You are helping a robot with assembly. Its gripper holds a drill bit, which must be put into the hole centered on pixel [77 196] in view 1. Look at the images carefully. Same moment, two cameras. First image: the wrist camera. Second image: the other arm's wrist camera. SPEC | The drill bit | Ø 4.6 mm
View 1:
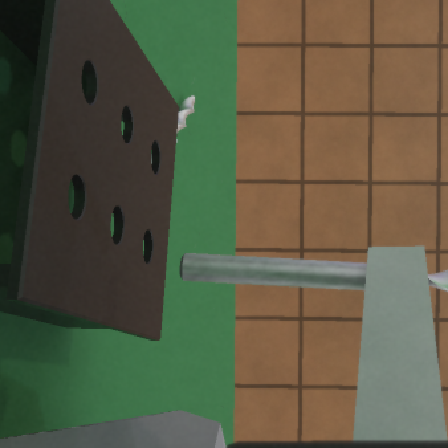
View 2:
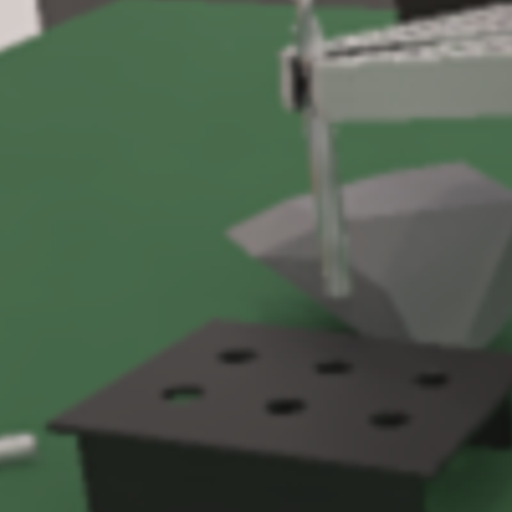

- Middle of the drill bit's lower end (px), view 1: (182, 266)
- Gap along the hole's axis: 11.0 mm
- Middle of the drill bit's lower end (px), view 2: (340, 295)

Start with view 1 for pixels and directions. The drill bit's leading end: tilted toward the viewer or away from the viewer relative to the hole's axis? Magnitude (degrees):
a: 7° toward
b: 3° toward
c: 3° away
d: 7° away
b

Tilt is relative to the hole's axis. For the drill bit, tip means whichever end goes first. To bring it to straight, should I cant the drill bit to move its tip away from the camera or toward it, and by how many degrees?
Tip away from the camera, 3°

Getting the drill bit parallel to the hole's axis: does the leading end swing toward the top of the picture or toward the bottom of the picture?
Down

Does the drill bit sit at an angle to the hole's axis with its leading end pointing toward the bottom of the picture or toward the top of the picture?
Up
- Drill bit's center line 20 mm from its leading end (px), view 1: (302, 273)
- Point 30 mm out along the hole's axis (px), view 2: (423, 209)
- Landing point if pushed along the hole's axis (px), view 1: (116, 266)
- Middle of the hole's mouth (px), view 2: (431, 378)
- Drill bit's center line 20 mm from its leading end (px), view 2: (326, 181)
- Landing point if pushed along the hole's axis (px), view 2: (344, 353)

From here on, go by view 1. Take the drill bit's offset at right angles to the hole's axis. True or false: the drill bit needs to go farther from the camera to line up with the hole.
False

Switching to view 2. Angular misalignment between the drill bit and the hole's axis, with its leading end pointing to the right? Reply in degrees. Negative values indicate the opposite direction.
3

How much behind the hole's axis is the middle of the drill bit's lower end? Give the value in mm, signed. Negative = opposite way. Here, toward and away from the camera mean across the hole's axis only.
13.9

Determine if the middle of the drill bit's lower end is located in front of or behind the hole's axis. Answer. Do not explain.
Behind
